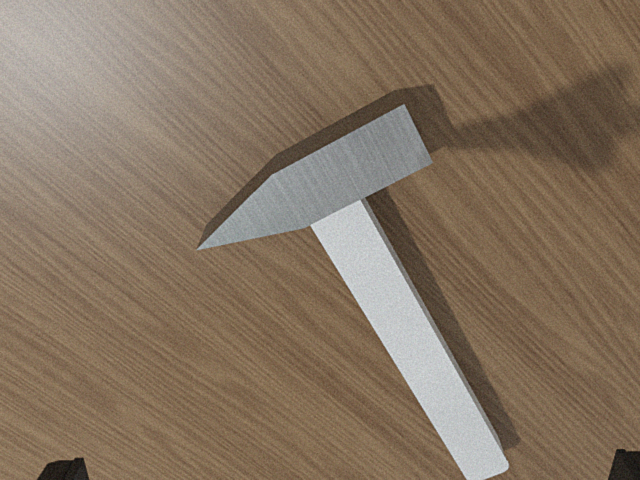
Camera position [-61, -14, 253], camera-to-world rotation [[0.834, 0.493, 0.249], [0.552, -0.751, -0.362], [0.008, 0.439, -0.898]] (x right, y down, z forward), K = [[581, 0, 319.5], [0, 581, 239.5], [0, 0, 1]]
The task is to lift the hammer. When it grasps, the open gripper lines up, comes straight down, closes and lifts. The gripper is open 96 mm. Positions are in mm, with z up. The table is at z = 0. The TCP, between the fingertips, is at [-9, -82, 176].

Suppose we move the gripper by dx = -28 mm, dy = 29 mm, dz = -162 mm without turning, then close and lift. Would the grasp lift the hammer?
No

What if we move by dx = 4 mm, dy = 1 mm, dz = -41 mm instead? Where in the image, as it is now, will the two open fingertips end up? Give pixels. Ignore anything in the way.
[162, 346] and [548, 340]

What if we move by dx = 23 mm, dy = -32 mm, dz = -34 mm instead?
[164, 477] and [525, 471]
